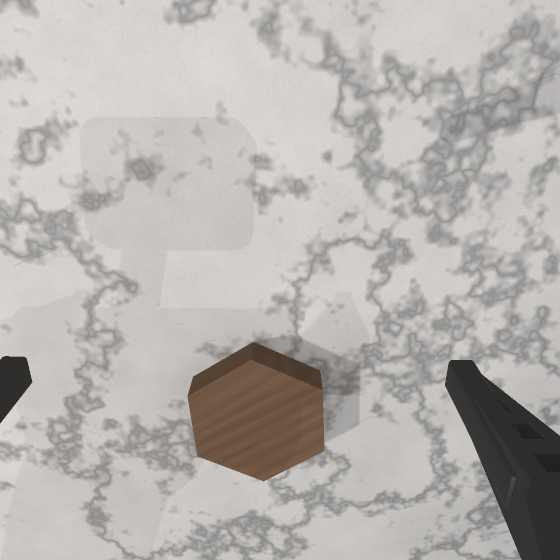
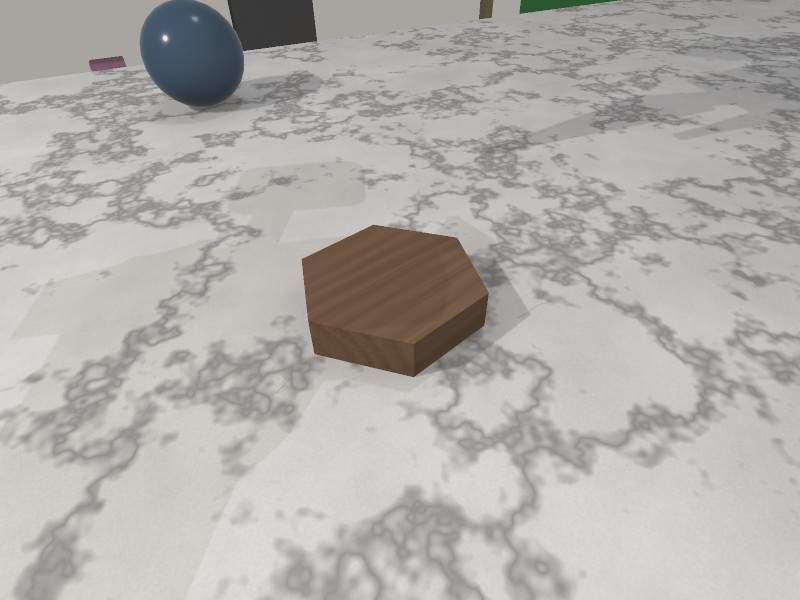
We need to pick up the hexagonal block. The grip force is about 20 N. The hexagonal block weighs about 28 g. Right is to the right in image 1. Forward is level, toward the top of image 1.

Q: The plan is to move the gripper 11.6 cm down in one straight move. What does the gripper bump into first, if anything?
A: The table

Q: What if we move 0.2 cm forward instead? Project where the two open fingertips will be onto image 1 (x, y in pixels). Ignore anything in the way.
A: (28, 360) and (447, 363)

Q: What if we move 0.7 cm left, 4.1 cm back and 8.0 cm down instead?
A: (123, 343) and (357, 344)

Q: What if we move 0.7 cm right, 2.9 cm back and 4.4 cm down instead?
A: (128, 366) and (414, 368)

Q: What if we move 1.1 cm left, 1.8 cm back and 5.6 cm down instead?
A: (85, 322) and (360, 324)

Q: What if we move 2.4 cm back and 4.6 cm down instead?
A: (108, 350) and (395, 353)

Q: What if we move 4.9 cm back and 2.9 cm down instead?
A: (102, 446) and (398, 449)
